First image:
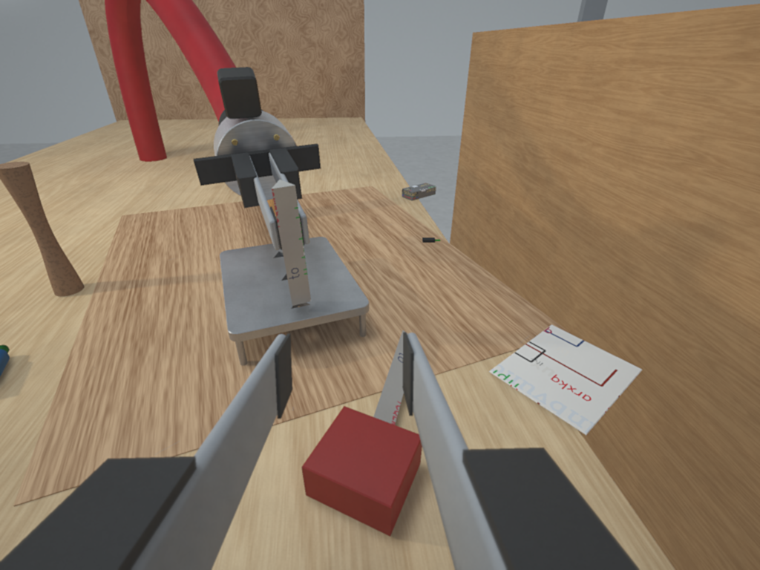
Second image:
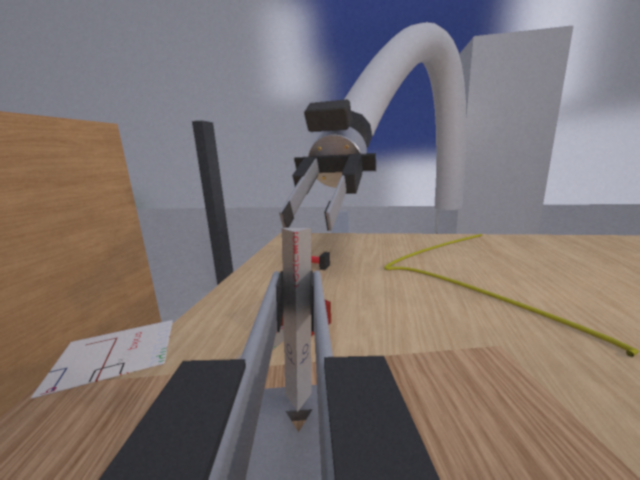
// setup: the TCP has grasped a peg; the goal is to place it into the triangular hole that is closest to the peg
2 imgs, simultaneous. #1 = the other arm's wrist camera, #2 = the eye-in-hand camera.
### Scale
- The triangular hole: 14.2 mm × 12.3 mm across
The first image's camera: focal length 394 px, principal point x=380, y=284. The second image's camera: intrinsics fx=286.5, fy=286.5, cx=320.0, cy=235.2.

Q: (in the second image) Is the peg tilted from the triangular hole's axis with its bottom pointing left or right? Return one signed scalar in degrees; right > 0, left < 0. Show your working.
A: Bottom at x=298, y=399
50 mm back along its center line: x=296, y=305
If it were straight, that would be at x=290, y=311
The difference has a component of 6.5 px right
At about 2.18 px/mm, that's 6.5 / 2.18 = 3.0 mm
Its top leans asin(3.0 / 50) = 3° that way, so its bottom points left
=> -3

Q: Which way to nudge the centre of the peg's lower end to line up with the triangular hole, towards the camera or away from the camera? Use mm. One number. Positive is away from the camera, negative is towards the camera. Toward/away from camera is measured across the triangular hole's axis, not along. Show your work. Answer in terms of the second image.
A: The second image: bottom at x=298, y=399, triangular hole at x=298, y=417
The first image: bottom at x=300, y=300, triangular hole at x=299, y=303
Let g be the gap along the axis, d the offset away from the second image's camera, and s the offset to the right in the second image
s ≈ 0.2 mm
In the second image it looks 7.4 mm out along the axis: 0.67 g + 0.74 d = 7.4
In the first image it looks 2.4 mm out along the axis: 0.84 g - 0.53 d - 0.13 s = 2.4
Solving: g = 5.9 mm, d = 4.7 mm
=> -4.7

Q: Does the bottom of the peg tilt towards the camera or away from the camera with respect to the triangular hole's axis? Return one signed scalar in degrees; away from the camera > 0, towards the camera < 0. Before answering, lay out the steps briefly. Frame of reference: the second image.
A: Bottom at x=298, y=399
50 mm back along its center line: x=296, y=305
If it were straight, that would be at x=290, y=311
The difference has a component of 5.2 px away from the camera
At about 1.1 px/mm, that's 5.2 / 1.1 = 4.7 mm
Its top leans asin(4.7 / 50) = 5° that way, so its bottom points towards the camera
=> -5

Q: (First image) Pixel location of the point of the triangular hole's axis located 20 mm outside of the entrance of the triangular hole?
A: x=297, y=279

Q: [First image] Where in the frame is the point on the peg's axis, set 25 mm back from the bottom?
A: x=296, y=271

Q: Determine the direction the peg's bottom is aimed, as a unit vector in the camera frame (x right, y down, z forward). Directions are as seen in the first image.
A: [0.00, 0.80, 0.61]

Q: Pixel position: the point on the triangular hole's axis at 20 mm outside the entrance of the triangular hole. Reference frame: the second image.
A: x=296, y=383

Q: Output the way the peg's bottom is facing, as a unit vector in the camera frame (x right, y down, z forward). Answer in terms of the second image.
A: [0.00, 0.98, 0.17]

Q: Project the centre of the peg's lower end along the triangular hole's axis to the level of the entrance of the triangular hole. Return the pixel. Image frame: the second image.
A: x=298, y=409

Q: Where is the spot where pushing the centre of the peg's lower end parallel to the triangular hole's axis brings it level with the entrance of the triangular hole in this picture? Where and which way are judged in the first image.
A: x=301, y=307
